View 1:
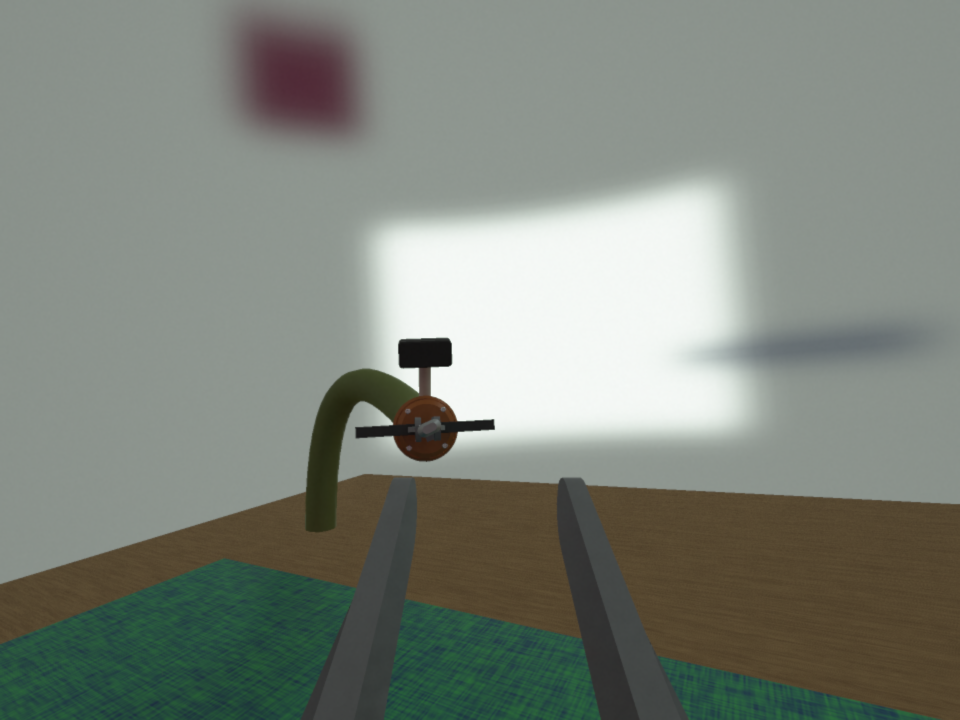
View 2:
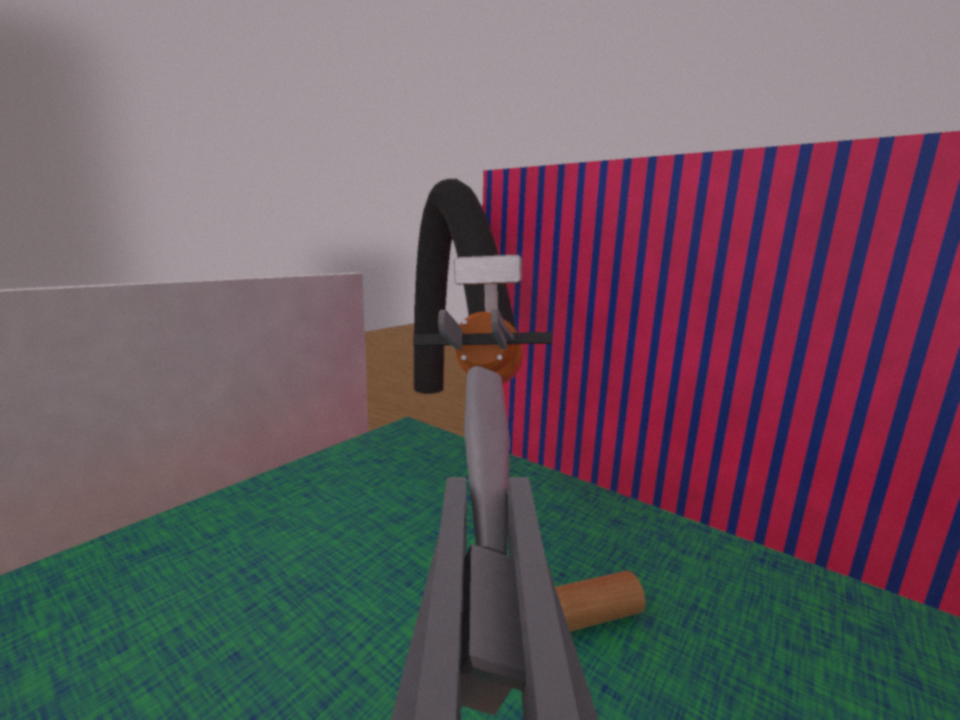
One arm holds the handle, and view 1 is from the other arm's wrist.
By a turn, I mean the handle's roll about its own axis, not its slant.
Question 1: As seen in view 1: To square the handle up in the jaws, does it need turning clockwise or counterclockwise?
clockwise
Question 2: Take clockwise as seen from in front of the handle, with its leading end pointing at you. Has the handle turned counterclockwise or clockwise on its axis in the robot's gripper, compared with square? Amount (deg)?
counterclockwise, 23 degrees
